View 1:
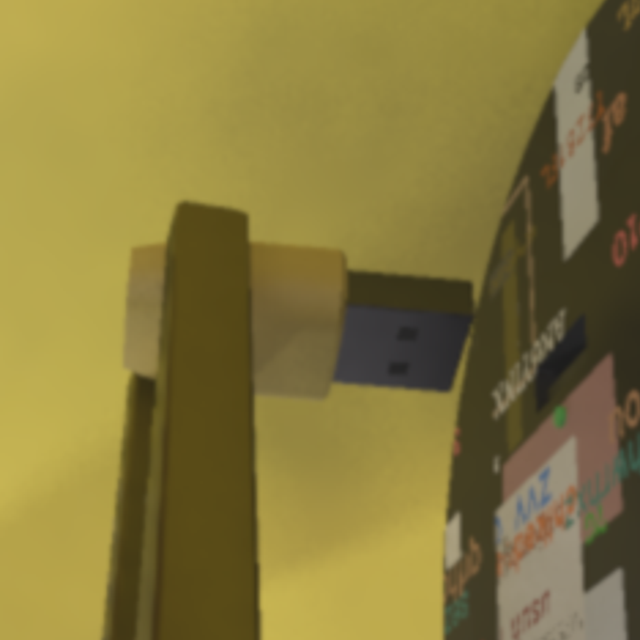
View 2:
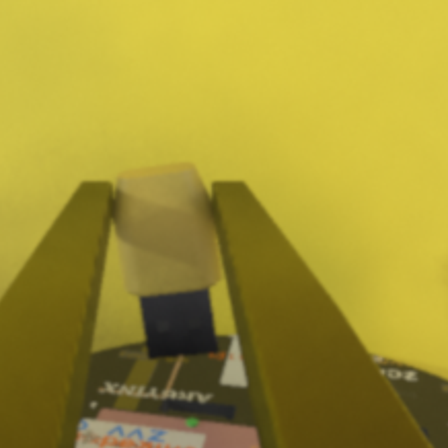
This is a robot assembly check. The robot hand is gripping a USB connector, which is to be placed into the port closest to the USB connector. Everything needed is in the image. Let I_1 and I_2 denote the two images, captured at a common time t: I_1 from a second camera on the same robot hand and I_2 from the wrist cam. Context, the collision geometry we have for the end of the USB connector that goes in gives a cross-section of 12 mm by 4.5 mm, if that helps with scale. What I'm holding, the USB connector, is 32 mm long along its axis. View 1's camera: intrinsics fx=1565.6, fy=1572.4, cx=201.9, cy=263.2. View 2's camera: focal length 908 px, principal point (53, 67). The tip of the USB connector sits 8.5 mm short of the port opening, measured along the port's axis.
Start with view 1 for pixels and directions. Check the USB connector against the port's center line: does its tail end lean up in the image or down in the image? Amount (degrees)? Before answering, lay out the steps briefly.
Tip at (461, 338)
30 mm back along its center line: (146, 310)
If it were straight, that would be at (150, 291)
The difference has a component of 19.3 px down in the image
At about 10.73 px/mm, that's 19.3 / 10.73 = 1.8 mm
Its tail end leans asin(1.8 / 30) = 3° that way, so its tip points up in the image
Answer: Down, 3 degrees

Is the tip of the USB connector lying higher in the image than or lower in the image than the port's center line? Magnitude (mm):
Higher, 1.1 mm

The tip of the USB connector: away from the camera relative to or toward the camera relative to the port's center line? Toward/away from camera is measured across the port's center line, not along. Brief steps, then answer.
View 1: tip at (461, 338), port at (559, 365)
View 2: tip at (183, 351), port at (197, 408)
Let g be the gap along the axis, d the offset away from view 1's camera, and s the offset downward in view 1
s ≈ -1.1 mm
In view 1 it looks 9.3 mm out along the axis: 0.94 g + 0.35 d = 9.3
In view 2 it looks -2.3 mm across the axis (right is positive): -0.79 d - 0.61 s = -2.3
Solving: g = 8.5 mm, d = 3.8 mm
Answer: Away

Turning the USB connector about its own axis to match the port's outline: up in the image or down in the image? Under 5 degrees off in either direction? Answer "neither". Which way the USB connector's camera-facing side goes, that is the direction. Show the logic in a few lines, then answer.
Across its tip, its midline runs from (460, 319) to (463, 356)
Matched to the port, that would run from (461, 317) to (462, 359)
So it's rolled about 11° up in the image
Answer: Down

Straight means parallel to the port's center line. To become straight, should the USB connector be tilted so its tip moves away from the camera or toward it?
It should be tilted so its tip moves away from the camera.

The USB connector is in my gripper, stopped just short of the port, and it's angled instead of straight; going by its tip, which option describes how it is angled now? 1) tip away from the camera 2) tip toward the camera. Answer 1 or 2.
2

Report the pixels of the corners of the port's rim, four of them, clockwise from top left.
(584, 311), (587, 360), (536, 416), (534, 369)

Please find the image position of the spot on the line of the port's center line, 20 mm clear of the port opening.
(351, 334)

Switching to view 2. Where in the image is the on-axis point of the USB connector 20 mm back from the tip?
(166, 238)

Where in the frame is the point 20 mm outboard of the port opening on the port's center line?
(195, 294)

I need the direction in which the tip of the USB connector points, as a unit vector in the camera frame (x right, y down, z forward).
[0.16, 0.98, 0.08]

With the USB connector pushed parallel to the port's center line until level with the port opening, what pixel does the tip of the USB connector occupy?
(183, 398)

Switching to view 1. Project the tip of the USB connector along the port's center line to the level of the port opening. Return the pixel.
(547, 350)

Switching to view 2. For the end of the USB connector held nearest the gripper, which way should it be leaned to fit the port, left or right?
right

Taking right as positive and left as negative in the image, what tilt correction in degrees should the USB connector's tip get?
-7°
